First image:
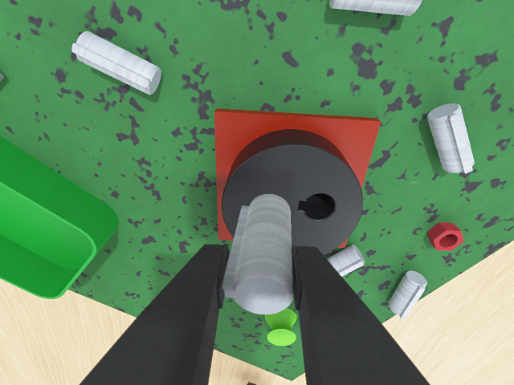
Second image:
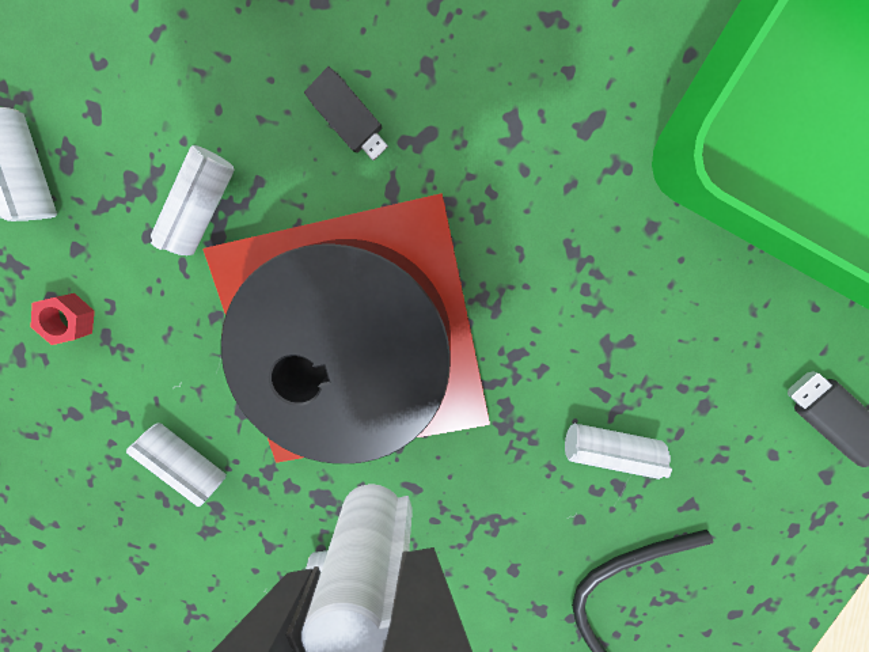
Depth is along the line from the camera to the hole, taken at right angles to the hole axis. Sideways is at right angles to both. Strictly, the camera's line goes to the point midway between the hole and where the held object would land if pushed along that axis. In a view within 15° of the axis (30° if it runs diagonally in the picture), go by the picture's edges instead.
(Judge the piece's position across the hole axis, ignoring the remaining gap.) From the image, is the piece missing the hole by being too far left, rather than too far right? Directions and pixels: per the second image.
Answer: No
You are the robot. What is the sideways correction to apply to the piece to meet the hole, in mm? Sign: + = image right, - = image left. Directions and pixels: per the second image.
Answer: -41.2 mm
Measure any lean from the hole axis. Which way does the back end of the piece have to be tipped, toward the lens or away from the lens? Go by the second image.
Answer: Away from the lens
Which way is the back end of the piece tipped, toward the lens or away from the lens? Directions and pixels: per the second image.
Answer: Toward the lens
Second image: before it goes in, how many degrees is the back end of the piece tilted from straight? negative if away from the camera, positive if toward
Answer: +2°
